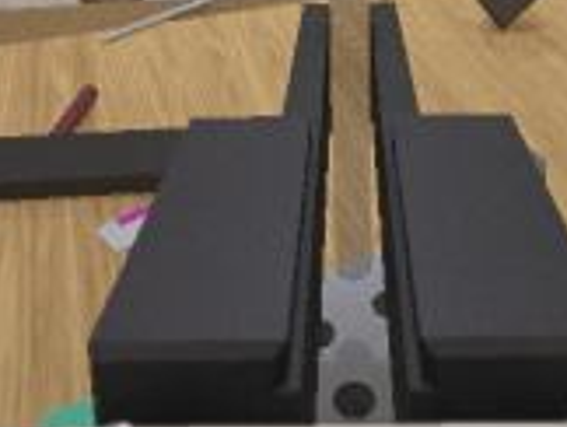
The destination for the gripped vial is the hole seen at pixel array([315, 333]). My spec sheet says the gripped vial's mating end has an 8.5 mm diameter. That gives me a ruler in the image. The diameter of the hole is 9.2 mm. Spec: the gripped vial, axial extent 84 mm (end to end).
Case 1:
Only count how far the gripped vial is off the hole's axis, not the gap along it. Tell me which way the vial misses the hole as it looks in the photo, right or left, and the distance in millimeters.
Right, 8.8 millimeters
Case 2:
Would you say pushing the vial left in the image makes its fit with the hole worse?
No
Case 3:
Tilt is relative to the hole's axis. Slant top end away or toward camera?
toward
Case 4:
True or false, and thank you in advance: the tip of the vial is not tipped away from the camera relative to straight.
True
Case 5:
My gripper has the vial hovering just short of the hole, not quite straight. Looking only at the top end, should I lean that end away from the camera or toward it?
Toward the camera.
